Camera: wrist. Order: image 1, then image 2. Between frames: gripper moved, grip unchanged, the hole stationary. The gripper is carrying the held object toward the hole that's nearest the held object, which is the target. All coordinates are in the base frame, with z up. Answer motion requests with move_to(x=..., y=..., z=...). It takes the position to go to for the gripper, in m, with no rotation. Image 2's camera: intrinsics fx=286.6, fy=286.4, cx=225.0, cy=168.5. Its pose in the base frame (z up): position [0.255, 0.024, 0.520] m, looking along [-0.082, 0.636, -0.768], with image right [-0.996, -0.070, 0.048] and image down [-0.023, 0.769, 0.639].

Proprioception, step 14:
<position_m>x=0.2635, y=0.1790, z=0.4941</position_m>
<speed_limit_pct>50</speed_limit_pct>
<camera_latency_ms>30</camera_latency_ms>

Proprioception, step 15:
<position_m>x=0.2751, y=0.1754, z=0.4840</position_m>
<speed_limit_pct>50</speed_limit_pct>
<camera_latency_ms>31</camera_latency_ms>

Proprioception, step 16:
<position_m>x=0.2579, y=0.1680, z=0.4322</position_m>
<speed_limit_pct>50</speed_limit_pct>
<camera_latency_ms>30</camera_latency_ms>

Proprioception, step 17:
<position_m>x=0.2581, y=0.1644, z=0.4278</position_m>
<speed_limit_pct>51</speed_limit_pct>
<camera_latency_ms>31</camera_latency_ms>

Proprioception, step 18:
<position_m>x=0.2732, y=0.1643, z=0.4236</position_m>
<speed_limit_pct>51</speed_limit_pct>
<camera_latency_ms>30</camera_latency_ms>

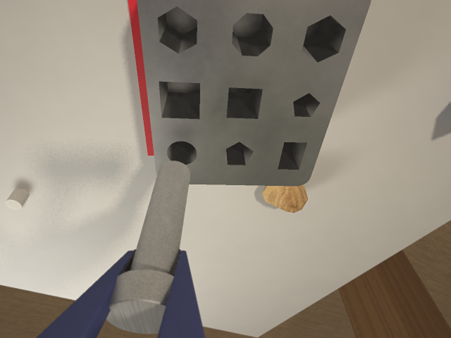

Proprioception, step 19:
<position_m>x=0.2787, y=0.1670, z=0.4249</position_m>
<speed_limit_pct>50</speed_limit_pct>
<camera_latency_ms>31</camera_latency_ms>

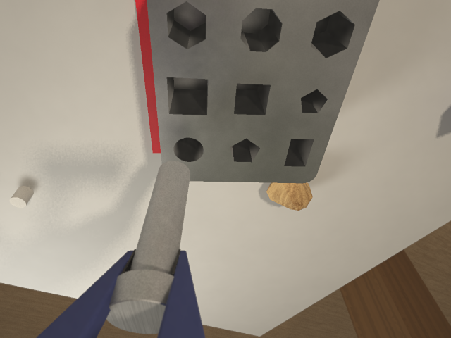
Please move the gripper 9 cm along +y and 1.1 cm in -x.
move_to(x=0.2677, y=0.2570, z=0.4249)
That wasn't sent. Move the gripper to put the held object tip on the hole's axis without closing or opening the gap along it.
move_to(x=0.2698, y=0.1666, z=0.4249)
